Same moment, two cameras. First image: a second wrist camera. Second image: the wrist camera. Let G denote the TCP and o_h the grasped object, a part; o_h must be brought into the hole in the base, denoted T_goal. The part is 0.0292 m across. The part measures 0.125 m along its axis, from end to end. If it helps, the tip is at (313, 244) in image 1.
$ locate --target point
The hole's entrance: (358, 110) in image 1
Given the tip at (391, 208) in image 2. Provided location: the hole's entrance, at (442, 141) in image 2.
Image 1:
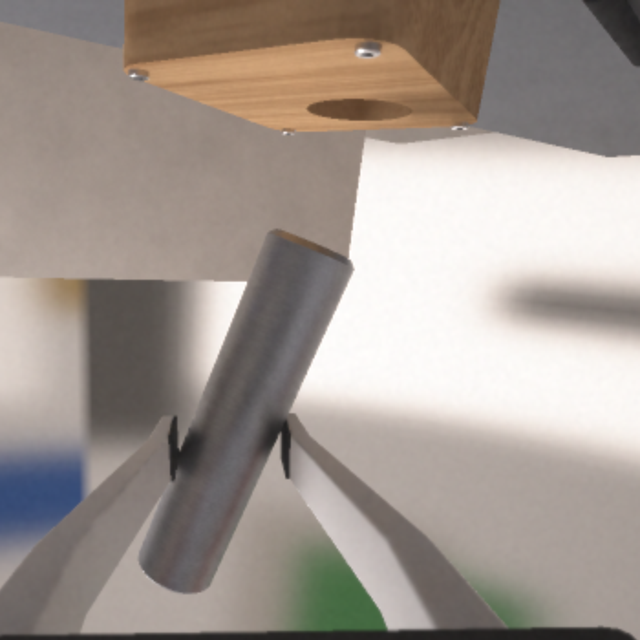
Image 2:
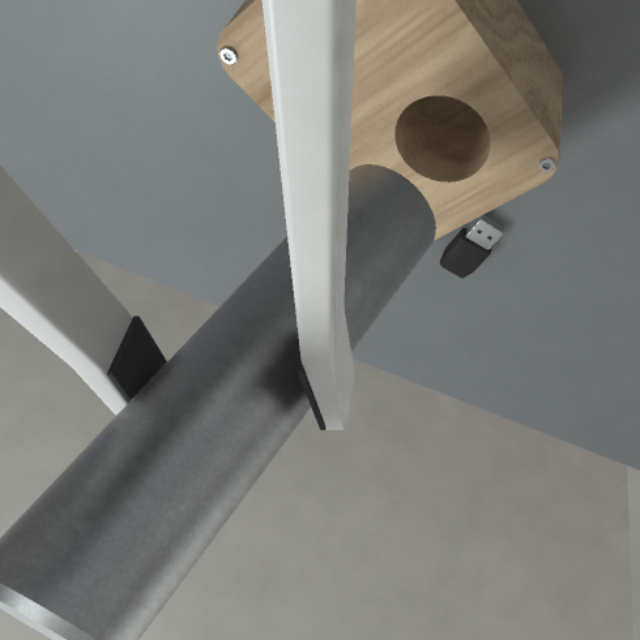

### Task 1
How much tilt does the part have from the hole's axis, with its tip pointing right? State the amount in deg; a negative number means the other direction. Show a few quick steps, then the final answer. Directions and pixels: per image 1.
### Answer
Tip at (313, 244)
50 mm back along its center line: (250, 391)
If it were straight, that would be at (295, 401)
The difference has a component of 45.3 px left
At about 2.99 px/mm, that's 45.3 / 2.99 = 15.2 mm
Its back end leans asin(15.2 / 50) = 18° that way, so its tip points right
Final answer: 18
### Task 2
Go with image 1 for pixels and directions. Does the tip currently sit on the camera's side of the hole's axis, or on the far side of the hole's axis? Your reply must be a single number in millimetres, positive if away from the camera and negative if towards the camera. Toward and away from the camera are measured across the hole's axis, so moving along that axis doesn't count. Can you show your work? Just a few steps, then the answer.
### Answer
Image 1: tip at (313, 244), hole at (358, 110)
Image 2: tip at (391, 208), hole at (442, 141)
Let g be the gap along the axis, d the offset away from image 1's camera, and s the offset to the right in image 1
s ≈ -8.4 mm
In image 1 it looks 35.8 mm out along the axis: 0.98 g + 0.18 d = 35.8
In image 2 it looks 20.6 mm out along the axis: 0.55 g + 0.75 d - 0.38 s = 20.6
Solving: g = 37.3 mm, d = -4.1 mm
Final answer: -4.1
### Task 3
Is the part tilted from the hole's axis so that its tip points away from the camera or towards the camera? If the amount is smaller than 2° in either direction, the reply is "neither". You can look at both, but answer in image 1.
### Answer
away
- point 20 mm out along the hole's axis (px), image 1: (348, 186)
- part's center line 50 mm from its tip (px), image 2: (288, 331)
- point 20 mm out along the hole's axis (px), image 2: (433, 179)
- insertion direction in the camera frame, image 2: [0.10, -0.77, 0.63]
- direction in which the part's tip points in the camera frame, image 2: [0.40, -0.71, 0.57]
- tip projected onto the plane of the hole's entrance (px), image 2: (413, 133)
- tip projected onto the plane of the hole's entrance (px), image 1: (329, 106)
